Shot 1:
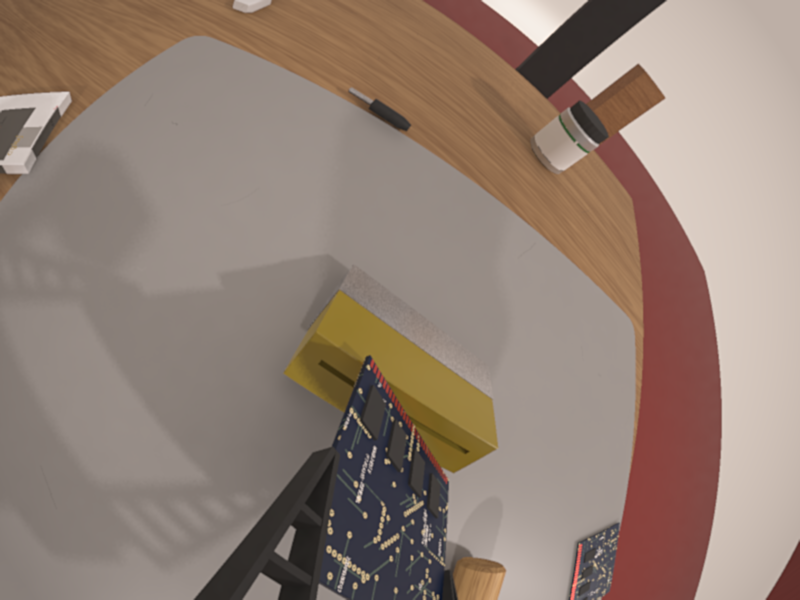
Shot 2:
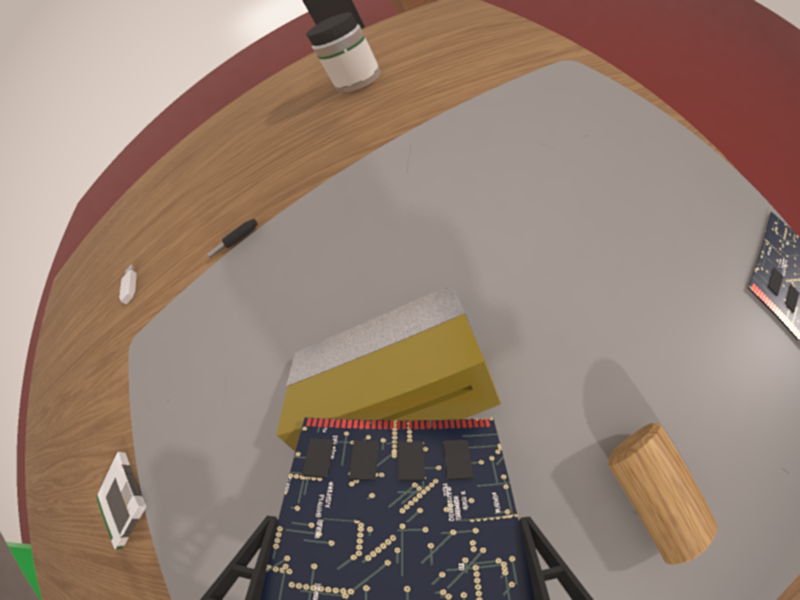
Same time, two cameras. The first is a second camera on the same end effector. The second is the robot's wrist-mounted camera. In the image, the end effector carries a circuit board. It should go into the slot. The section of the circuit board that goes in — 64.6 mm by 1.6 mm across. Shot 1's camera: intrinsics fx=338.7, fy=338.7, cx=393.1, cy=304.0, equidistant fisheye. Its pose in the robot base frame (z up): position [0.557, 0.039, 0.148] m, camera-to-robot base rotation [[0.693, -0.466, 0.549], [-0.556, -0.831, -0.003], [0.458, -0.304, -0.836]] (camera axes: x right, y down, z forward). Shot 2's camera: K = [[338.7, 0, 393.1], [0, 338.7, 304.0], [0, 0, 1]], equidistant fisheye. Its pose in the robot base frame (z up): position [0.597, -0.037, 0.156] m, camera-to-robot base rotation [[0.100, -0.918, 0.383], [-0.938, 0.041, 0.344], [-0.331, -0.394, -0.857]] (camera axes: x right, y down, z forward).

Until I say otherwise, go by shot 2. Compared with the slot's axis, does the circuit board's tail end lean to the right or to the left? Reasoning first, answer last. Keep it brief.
Leading end at [399, 421]
50 mm back along its center line: [398, 566]
If it were straight, that would be at [413, 566]
The difference has a component of 15.7 px to the left
At about 4.08 px/mm, that's 15.7 / 4.08 = 3.8 mm
Its tail end leans asin(3.8 / 50) = 4° that way, so its leading end points to the right
Answer: Left
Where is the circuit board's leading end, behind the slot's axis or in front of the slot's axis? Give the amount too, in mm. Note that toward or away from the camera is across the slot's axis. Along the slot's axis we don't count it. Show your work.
Shot 2: leading end at [399, 421], slot at [382, 420]
Shot 1: leading end at [413, 428], slot at [400, 414]
Let g be the gap along the axis, d the offset away from shot 2's camera, and s the offset to the right in shot 2
s ≈ 5.6 mm
In shot 2 it looks 0.5 mm out along the axis: 0.77 g + 0.64 d - 0.02 s = 0.5
In shot 1 it looks 5.1 mm across the axis (right is positive): -0.83 d + 0.56 s = 5.1
Solving: g = 2.8 mm, d = -2.4 mm
Answer: In front, 2.4 mm
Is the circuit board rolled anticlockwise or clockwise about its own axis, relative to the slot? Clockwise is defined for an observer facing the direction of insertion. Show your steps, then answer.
Across its leading end, its midline runs from [308, 418] to [489, 418]
Matched to the slot, that would run from [322, 441] to [488, 392]
So it's rolled about 25° clockwise
Answer: Clockwise
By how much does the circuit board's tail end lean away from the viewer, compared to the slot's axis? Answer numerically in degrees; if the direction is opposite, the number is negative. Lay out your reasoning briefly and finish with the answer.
If it were straight, the circuit board would be seen about 50° from end-on
It's seen about 49° from end-on
Its tail end leans 50 - 49 = 1° toward the viewer, so its leading end points away from the viewer
Answer: -1
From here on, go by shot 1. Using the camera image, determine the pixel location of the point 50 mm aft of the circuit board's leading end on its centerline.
[392, 564]
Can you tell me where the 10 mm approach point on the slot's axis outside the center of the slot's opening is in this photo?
[397, 436]
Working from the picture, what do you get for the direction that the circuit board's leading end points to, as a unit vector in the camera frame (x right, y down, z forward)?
[0.14, -0.42, 0.90]
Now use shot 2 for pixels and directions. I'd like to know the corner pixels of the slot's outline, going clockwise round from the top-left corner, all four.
[303, 443], [470, 385], [472, 390], [307, 446]
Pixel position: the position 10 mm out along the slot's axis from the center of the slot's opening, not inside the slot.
[383, 443]
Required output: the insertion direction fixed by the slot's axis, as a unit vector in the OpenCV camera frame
[-0.06, -0.51, 0.86]
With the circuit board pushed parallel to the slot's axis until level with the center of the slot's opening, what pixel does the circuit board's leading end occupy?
[398, 415]
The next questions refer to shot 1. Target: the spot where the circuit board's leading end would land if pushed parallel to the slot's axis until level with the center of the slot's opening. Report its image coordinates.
[414, 422]
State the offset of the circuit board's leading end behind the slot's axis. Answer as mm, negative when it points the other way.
3.5
